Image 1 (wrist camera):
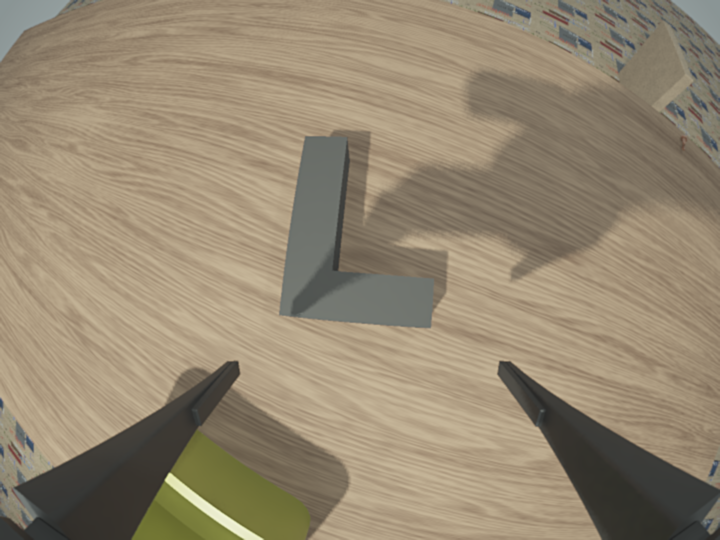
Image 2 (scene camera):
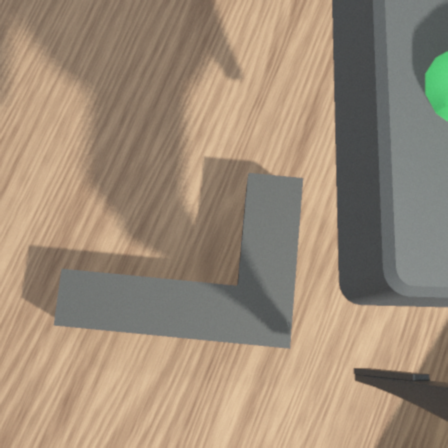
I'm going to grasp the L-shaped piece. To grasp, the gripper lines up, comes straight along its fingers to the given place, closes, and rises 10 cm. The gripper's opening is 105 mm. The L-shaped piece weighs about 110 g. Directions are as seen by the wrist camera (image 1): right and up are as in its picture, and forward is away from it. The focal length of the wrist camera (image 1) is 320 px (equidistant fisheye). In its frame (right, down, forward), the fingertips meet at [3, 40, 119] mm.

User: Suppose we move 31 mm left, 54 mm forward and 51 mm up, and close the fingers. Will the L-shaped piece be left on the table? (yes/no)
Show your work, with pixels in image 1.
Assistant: Open fingertips: [222, 251] and [405, 249]
Their height above the table: 23 mm
Way in: clear.
The fingers overlap it by 8 mm from their tips.
Width at the pads: 25 mm
Once gripped, the pads press on it about 5° from head-on.
Weight: about 110 g
Center of mass: [337, 250]
The pads can hold that.
Answer: no

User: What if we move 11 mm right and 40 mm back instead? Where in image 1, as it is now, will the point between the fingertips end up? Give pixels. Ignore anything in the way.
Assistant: [414, 417]

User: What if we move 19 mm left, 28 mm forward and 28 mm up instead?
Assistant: [326, 296]

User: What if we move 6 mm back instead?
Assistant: [369, 378]

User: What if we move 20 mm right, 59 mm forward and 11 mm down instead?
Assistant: [401, 358]
